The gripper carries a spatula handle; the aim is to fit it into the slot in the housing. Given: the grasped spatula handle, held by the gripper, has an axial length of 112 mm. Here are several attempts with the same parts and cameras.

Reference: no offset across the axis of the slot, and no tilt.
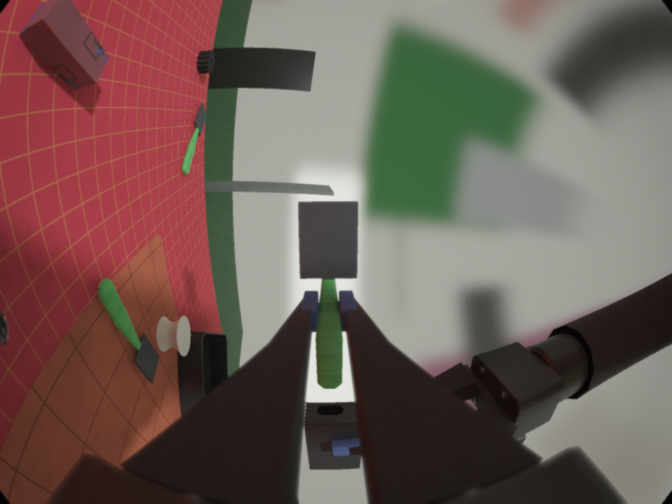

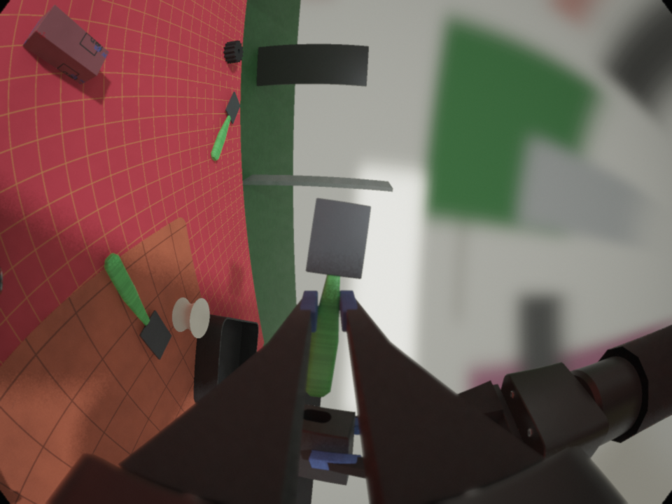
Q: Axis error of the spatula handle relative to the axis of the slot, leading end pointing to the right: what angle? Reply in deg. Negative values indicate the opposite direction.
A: -9.5
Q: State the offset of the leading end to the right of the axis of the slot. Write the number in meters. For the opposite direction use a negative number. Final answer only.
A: 0.001
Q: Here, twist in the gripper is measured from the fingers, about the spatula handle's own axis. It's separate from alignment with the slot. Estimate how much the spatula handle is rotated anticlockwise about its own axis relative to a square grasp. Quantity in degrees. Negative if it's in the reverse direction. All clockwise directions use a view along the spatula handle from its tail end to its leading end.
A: 0.9
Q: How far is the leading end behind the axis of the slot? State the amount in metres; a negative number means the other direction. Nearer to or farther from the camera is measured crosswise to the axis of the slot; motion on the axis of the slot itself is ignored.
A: 0.008
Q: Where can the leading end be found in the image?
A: (316, 394)
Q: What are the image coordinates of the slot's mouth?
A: (316, 415)
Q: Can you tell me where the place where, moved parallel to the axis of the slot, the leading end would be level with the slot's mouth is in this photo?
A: (317, 406)
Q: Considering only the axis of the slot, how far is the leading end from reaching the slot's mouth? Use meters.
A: 0.011 m

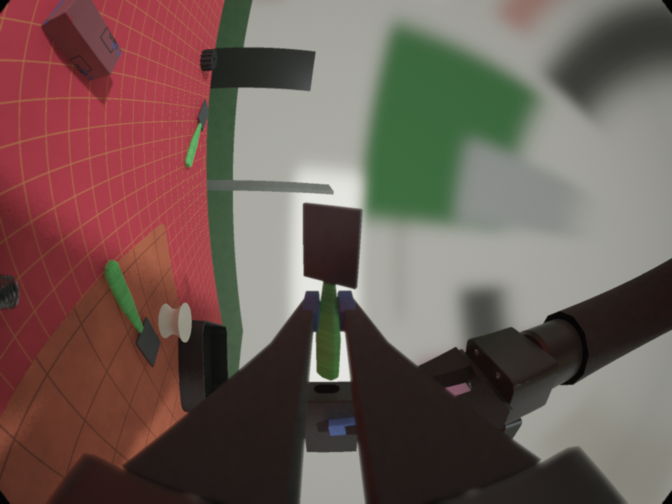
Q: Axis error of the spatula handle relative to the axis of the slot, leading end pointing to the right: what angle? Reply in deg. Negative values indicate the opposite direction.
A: -1.4
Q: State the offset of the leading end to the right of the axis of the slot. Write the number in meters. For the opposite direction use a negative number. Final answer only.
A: 0.001
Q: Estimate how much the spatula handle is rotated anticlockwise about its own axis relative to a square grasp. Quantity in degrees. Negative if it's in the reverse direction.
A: -26.9
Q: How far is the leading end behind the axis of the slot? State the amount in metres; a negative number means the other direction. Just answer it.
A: -0.001
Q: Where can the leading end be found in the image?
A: (327, 376)
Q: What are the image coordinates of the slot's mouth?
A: (326, 388)
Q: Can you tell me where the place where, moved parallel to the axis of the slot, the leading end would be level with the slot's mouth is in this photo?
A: (327, 389)
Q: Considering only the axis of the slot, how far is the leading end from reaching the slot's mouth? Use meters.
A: 0.011 m

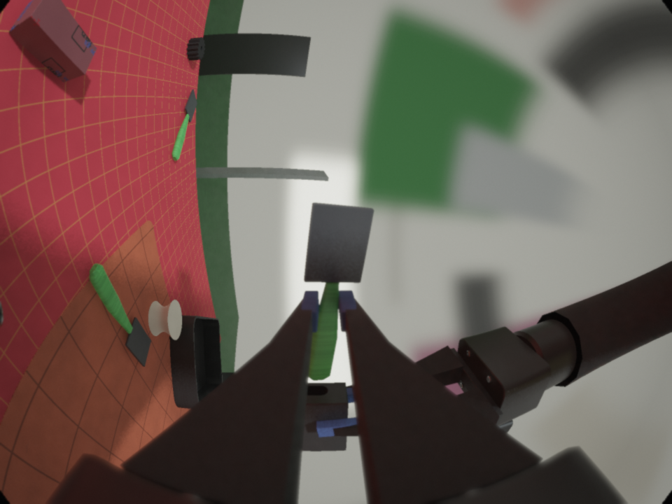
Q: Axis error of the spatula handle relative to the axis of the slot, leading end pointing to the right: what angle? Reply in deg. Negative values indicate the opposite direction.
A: -7.3
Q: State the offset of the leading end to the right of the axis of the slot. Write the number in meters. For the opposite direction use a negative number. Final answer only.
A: 0.003
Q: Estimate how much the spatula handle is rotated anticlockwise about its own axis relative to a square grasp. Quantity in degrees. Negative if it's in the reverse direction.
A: 12.7
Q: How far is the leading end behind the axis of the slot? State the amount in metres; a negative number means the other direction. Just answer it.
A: 0.000
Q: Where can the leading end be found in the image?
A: (318, 378)
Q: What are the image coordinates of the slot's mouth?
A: (314, 390)
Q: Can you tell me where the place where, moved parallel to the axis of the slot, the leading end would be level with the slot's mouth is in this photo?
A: (318, 390)
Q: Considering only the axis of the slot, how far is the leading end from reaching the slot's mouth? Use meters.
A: 0.012 m

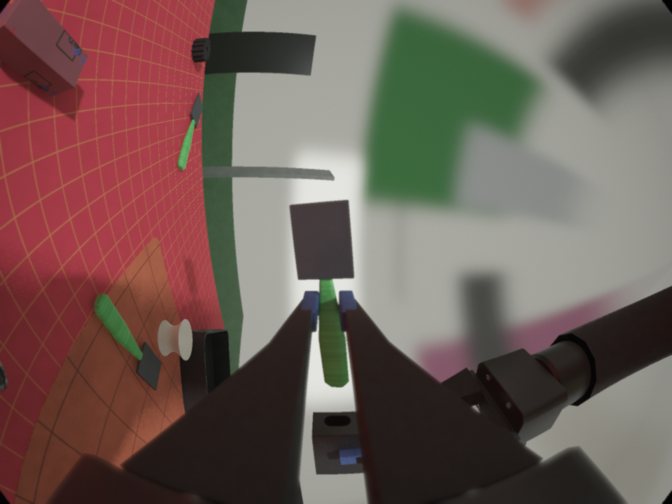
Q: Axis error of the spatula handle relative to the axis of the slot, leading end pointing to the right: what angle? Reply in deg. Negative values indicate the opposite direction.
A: 4.9
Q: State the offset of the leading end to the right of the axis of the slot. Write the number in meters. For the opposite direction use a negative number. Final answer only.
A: 0.000
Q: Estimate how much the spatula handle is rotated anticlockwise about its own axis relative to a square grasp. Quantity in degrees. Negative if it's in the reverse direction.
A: -10.3
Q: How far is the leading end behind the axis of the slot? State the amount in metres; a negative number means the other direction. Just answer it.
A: 0.008
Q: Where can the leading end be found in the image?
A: (337, 385)
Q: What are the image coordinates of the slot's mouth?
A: (337, 420)
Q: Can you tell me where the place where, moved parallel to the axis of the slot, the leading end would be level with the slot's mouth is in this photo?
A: (337, 412)
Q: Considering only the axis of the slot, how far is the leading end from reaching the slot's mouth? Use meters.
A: 0.028 m

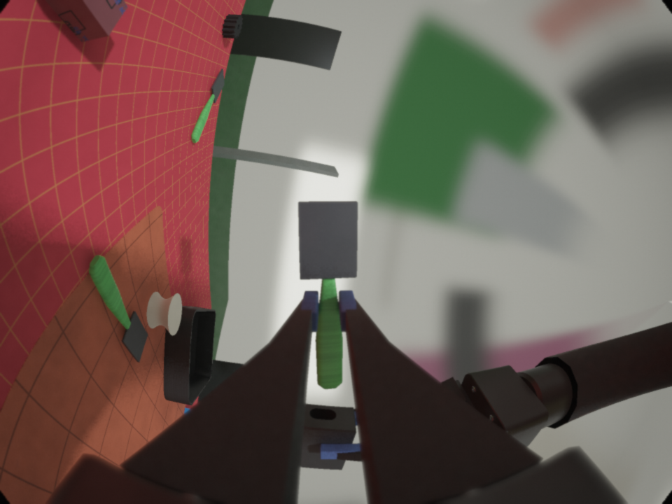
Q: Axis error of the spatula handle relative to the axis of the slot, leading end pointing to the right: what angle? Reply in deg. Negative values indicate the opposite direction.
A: 8.6
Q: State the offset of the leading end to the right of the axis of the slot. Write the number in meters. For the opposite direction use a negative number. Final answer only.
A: 0.001
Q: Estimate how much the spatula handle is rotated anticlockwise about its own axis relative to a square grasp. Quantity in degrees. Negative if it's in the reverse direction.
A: 7.5
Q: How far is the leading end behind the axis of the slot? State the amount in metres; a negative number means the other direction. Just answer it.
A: 0.005
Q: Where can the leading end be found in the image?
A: (329, 386)
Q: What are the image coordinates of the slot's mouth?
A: (323, 414)
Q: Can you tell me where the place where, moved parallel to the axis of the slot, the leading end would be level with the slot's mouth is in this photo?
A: (325, 409)
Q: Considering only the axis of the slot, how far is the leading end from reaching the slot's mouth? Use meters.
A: 0.024 m

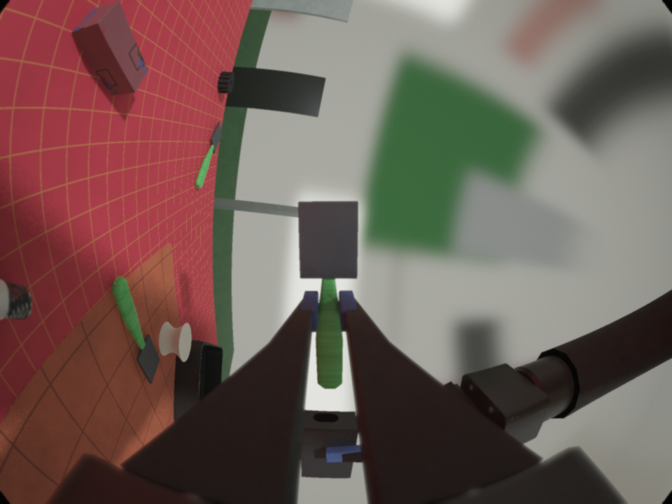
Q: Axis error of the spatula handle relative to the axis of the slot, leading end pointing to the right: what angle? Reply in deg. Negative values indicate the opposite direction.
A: 3.5
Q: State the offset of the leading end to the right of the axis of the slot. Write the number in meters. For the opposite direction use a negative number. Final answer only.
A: 0.001
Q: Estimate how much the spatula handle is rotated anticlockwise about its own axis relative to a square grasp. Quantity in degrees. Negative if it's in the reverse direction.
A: -2.3
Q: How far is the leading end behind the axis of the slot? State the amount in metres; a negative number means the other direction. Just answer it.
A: -0.007
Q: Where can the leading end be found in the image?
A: (329, 386)
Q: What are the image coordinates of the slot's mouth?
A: (325, 417)
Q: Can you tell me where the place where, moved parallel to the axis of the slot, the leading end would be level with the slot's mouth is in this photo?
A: (327, 423)
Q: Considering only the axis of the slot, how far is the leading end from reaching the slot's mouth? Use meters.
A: 0.033 m
